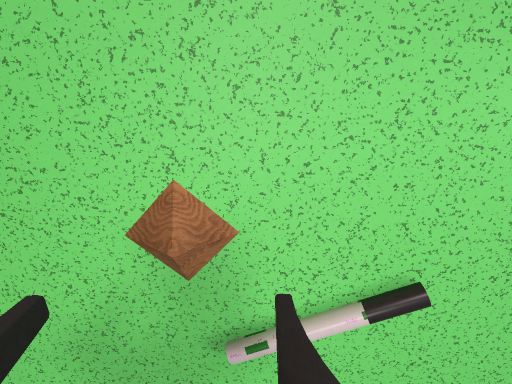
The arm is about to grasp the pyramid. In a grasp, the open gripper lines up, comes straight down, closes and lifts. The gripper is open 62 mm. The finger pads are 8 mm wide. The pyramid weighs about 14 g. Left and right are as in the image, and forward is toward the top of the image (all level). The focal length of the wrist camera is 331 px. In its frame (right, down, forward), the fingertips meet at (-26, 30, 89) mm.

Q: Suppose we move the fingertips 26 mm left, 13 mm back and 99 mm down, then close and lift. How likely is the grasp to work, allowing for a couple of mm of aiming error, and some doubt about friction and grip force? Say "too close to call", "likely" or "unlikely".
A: unlikely
